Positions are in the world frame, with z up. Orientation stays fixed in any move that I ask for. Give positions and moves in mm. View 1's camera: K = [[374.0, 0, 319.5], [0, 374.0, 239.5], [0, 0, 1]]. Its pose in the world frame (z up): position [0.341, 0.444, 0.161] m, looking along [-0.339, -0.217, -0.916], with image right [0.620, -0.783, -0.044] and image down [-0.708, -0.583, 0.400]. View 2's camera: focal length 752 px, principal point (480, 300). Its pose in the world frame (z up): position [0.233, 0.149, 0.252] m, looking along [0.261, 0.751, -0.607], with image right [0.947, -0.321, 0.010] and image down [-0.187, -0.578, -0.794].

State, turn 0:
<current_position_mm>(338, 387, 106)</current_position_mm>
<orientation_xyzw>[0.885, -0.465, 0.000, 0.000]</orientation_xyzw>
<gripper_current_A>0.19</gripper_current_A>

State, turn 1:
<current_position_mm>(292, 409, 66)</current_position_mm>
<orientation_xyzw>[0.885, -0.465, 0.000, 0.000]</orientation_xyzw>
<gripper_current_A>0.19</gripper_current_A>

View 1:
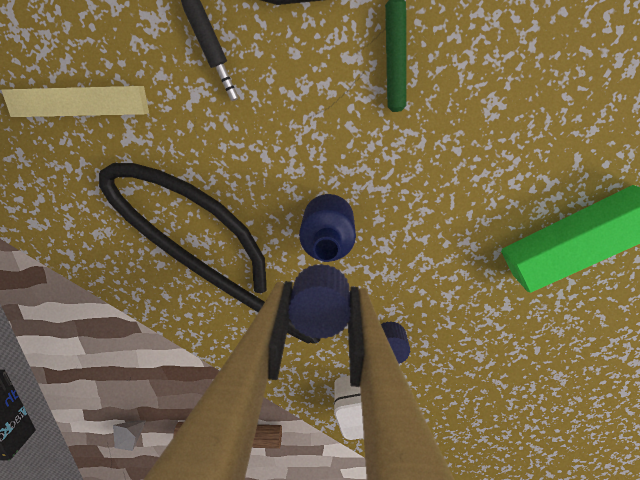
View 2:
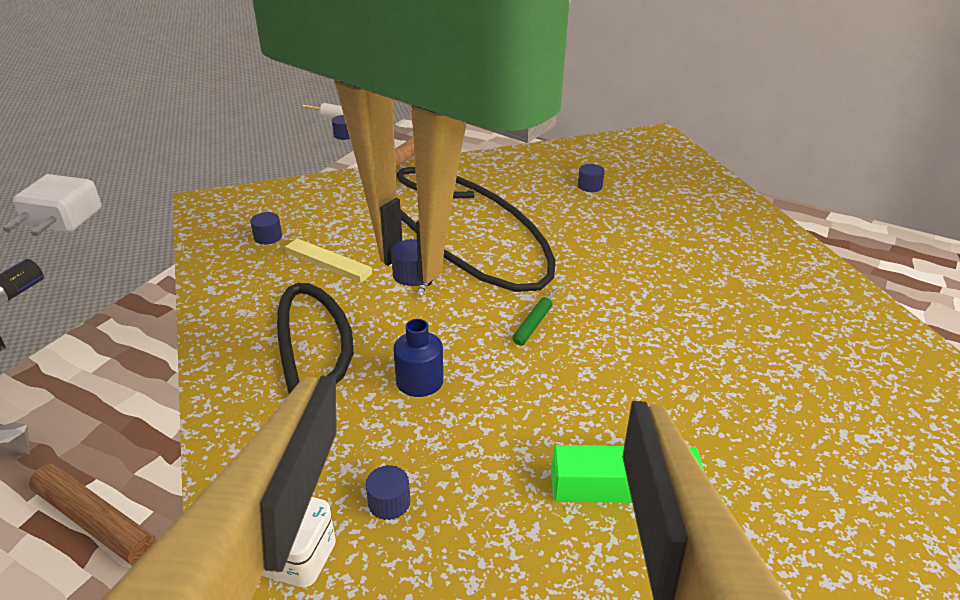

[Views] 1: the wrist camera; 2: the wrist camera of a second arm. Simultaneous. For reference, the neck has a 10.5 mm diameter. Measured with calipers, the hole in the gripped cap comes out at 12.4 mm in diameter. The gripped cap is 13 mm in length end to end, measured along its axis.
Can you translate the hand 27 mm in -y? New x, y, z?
(292, 382, 66)

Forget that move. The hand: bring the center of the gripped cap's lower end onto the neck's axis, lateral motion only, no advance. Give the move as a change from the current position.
(1, -1, 0)

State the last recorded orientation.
[0.885, -0.465, 0.000, 0.000]
